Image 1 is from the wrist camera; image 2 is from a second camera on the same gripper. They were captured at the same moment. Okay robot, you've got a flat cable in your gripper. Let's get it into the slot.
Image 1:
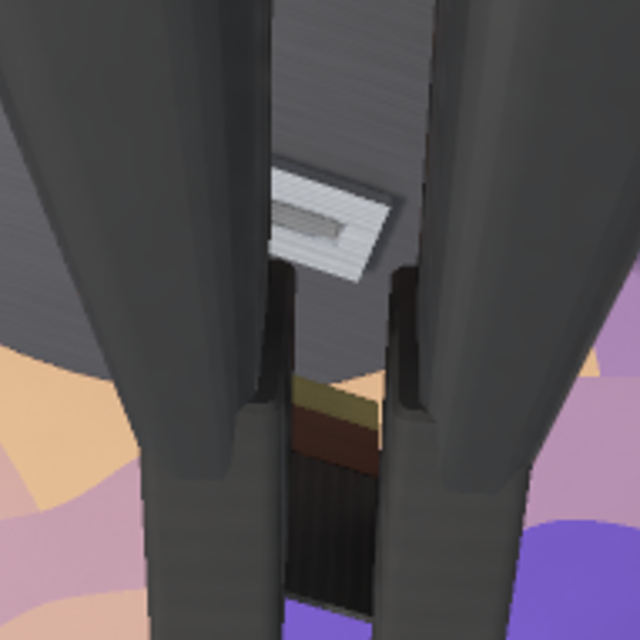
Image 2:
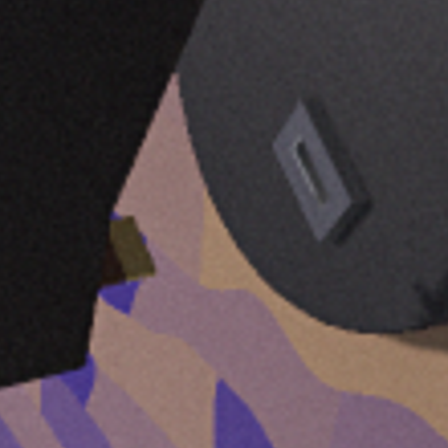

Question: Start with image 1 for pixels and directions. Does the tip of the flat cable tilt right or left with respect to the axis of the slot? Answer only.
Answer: Left
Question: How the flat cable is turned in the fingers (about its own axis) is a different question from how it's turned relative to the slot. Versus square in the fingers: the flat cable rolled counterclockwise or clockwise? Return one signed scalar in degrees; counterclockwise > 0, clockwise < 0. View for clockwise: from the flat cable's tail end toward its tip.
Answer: -19
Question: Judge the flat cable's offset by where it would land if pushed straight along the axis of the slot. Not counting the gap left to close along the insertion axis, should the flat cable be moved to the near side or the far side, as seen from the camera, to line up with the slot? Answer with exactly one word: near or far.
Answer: near
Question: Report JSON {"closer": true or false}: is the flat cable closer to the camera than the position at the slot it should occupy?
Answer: {"closer": false}
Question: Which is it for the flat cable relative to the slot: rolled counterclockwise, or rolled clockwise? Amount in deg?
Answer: Clockwise, 1°
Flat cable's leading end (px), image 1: (329, 391)
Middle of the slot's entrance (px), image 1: (291, 218)
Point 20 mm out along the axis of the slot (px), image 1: (270, 330)
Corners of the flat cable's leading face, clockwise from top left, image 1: (283, 371), (379, 401), (374, 411), (279, 381)
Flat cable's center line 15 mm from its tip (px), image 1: (323, 507)
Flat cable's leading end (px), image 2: (143, 245)
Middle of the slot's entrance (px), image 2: (309, 172)
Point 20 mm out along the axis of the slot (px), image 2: (166, 196)
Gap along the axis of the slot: 24.9 mm
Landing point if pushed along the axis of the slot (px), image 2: (325, 213)
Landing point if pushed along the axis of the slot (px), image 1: (348, 244)
